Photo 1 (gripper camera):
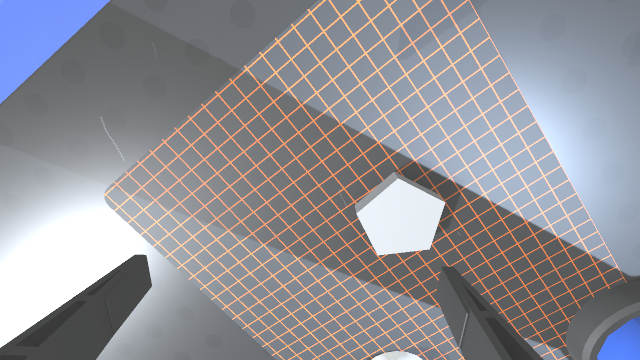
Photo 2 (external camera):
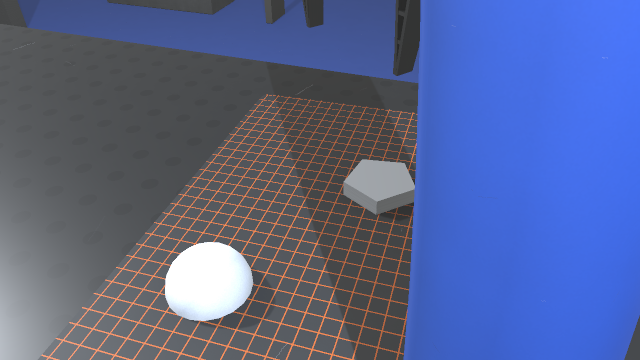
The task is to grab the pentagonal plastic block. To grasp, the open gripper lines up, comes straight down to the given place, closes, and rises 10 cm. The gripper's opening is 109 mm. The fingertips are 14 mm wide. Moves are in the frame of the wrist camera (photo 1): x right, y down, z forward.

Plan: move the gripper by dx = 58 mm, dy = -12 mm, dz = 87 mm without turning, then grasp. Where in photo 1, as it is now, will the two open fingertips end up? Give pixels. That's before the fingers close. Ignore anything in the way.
[310, 214] and [478, 220]

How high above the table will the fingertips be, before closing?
8 mm

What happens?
It's held firmly, and lifts cleanly.

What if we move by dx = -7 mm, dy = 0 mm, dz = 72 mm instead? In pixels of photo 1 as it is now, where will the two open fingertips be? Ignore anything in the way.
[200, 237] and [382, 244]

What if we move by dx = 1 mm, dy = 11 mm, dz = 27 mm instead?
[182, 277] and [418, 286]

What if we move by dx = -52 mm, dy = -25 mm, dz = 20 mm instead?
[55, 201] and [302, 210]

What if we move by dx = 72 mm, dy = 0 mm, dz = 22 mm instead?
[335, 256] and [581, 266]
